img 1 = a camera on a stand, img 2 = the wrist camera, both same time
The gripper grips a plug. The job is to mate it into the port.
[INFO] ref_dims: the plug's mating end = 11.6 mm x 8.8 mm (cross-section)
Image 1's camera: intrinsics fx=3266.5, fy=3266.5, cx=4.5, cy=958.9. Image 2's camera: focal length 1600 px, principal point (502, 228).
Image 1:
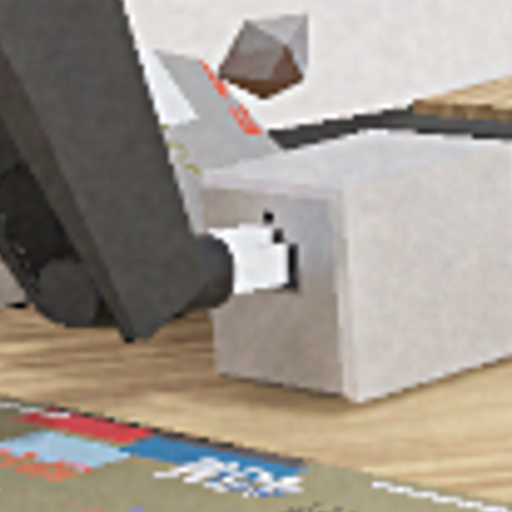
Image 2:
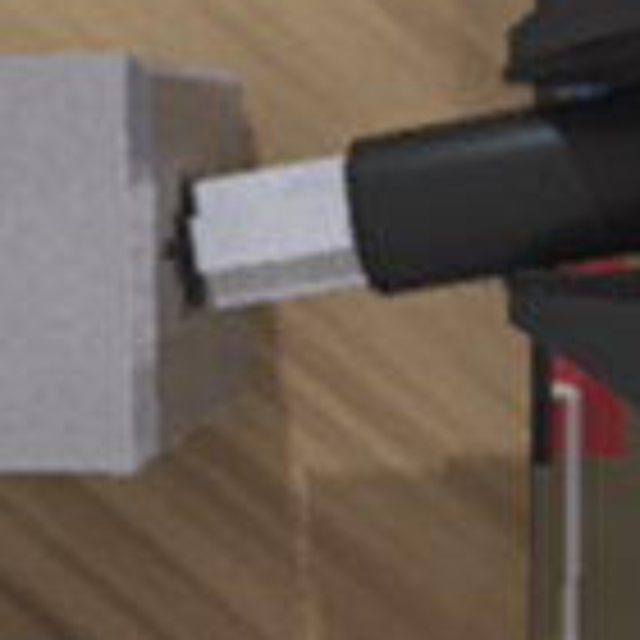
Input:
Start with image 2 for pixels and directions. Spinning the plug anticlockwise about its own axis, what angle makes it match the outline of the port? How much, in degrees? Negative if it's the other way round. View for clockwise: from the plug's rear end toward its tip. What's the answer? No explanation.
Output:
3
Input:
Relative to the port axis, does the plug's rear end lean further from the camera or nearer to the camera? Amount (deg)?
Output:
nearer, 7°
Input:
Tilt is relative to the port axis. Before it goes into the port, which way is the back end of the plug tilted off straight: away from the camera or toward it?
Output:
The back end is tilted 7° toward the camera.
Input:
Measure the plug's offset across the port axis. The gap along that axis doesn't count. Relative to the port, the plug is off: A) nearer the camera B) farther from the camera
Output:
A
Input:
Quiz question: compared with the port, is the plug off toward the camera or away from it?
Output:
Toward it
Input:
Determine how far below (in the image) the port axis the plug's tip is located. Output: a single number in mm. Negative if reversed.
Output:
0.1
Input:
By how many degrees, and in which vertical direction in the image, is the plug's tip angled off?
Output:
9° down
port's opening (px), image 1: (272, 266)
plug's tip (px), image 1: (260, 259)
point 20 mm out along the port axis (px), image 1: (183, 291)
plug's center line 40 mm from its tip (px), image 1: (105, 287)
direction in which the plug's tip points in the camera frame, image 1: [0.68, -0.26, 0.68]
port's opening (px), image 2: (192, 243)
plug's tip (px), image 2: (215, 245)
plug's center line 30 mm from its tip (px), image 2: (524, 190)
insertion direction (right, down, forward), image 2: [-1.00, 0.00, 0.08]
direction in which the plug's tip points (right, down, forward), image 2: [-0.97, 0.17, 0.19]
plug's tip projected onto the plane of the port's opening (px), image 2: (187, 245)
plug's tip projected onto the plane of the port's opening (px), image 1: (271, 256)
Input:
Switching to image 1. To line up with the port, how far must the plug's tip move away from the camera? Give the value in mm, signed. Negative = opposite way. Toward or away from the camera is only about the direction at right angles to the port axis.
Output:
0.5
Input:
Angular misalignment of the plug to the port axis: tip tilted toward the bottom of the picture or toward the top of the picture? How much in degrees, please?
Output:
down, 3°
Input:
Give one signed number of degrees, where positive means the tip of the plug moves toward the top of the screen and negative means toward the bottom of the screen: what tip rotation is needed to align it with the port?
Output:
3
